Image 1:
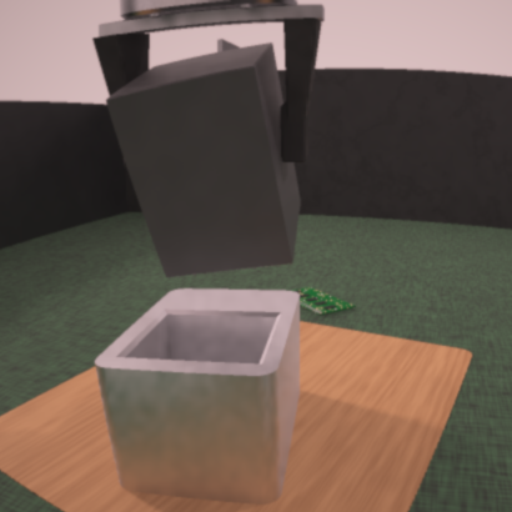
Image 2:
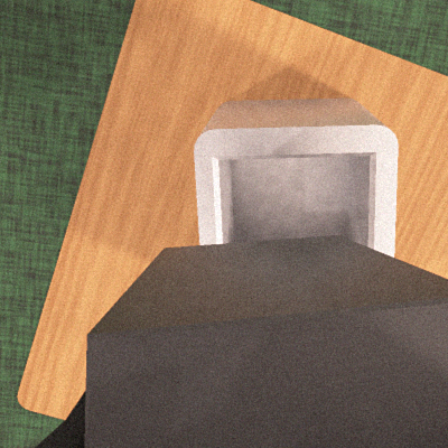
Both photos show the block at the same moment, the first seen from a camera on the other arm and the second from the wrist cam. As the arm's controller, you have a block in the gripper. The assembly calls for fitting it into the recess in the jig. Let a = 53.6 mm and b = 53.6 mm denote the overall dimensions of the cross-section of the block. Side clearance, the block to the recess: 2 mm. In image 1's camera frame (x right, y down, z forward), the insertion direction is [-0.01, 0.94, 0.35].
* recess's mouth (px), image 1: (205, 332)
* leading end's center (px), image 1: (238, 237)
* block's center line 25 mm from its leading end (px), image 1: (225, 187)
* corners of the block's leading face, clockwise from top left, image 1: (196, 216), (299, 203), (291, 263), (168, 277)
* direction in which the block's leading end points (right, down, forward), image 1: [0.14, 0.75, 0.65]
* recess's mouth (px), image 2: (295, 230)
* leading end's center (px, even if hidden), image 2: (257, 333)
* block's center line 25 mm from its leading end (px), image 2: (266, 367)
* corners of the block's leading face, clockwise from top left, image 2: (166, 249), (336, 236), (348, 417), (167, 443)
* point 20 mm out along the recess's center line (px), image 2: (299, 257)
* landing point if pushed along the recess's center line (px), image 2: (260, 260)
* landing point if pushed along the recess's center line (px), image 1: (240, 324)
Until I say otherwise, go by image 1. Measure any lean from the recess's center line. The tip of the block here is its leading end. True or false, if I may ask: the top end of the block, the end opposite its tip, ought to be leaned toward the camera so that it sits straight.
False
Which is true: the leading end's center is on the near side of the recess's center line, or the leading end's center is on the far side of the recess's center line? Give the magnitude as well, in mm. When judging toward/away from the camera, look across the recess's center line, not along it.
8 mm to the far side
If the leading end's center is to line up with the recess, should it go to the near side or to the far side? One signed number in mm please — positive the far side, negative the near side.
-8
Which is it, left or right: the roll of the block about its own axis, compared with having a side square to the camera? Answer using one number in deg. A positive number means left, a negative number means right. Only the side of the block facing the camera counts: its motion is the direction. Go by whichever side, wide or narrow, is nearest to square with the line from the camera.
16.5
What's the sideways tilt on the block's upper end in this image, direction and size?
Left, 12.2°
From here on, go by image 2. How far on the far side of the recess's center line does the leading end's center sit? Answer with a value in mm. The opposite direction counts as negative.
12
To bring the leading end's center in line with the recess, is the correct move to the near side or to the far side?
near side
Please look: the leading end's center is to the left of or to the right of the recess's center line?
left
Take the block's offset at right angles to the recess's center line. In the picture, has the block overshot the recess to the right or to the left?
It has overshot to the left.
